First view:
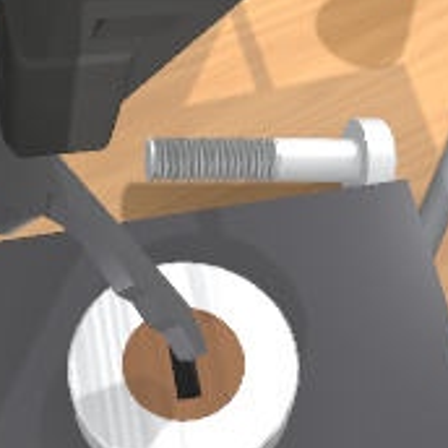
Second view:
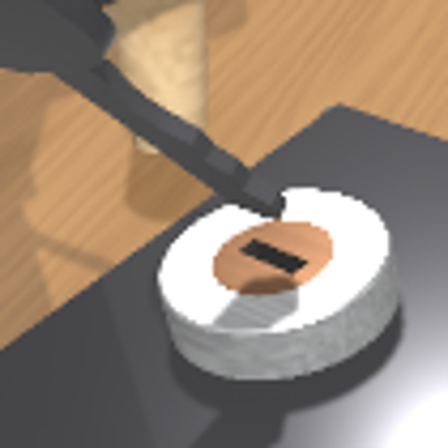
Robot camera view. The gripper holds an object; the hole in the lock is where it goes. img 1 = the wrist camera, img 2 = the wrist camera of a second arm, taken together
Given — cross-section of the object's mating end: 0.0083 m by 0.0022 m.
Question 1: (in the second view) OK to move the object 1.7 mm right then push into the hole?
No. That move goes the wrong way. Swing the object's tail end 35° right and 2° away from the camera, pivoting on its tip. Twist it 2° clockwise, as seen from its tail end. Shift the object 1.7 mm left. Then push it straight in.
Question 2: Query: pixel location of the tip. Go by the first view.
(197, 349)
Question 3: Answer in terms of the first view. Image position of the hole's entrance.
(183, 363)
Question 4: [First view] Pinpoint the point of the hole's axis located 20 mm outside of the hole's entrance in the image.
(185, 283)
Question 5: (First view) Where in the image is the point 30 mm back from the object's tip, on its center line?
(36, 169)
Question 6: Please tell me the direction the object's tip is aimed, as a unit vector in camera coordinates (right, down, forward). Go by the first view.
[0.62, 0.61, 0.50]
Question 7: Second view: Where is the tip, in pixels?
(278, 211)
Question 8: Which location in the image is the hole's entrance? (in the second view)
(273, 256)
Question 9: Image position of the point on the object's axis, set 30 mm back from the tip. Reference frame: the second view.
(73, 61)
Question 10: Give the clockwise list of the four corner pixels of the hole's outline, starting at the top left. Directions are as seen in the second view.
(237, 251), (254, 238), (309, 262), (293, 275)
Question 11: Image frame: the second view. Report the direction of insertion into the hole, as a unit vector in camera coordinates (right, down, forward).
[0.16, 0.78, 0.61]
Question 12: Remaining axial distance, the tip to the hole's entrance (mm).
5.9 mm
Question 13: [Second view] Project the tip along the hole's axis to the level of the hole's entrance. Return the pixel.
(287, 253)
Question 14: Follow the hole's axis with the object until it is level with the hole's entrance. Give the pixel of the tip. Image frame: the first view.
(196, 369)
